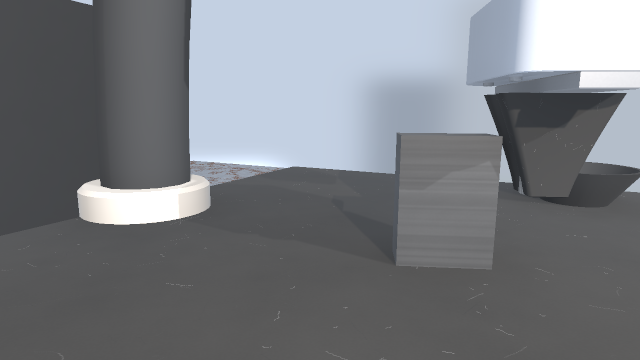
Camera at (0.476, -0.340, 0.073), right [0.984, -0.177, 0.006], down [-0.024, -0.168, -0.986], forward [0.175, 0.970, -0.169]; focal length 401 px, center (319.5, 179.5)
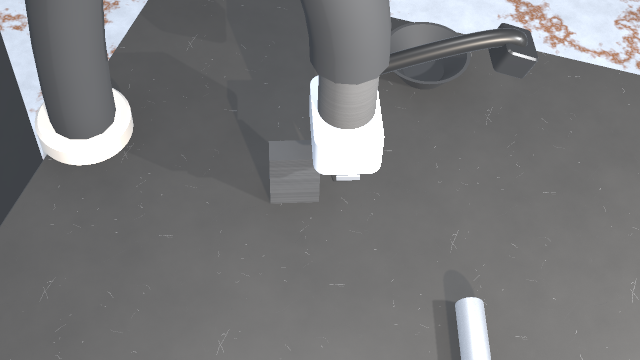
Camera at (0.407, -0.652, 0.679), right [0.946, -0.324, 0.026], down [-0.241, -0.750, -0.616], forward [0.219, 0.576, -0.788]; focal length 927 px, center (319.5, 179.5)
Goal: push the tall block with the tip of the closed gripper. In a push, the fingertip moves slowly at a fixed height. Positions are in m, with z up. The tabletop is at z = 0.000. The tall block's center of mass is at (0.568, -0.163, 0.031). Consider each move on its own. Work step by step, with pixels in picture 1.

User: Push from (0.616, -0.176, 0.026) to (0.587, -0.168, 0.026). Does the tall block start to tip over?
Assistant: Center of mass: (442, 198)
Path: (547, 211) to (481, 209)
The push is 0.026 m up, and the edge of the base is 0.022 m past the center of mass.
Tipping takes table friction over about 0.8, and most tables have less.
Answer: No

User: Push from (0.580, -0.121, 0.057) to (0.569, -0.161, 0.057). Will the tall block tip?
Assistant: Center of mass: (442, 198)
Path: (429, 137) to (444, 143)
The push is 0.057 m up, and the edge of the base is 0.011 m past the center of mass.
Tipping takes table friction over about 0.2, and most tables have more.
Answer: Yes.

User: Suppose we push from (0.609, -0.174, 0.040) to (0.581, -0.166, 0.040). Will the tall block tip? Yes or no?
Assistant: Center of mass: (442, 198)
Path: (533, 181) to (469, 180)
The push is 0.040 m up, and the edge of the base is 0.022 m past the center of mass.
Tipping takes table friction over about 0.6, and most tables have less.
Answer: No
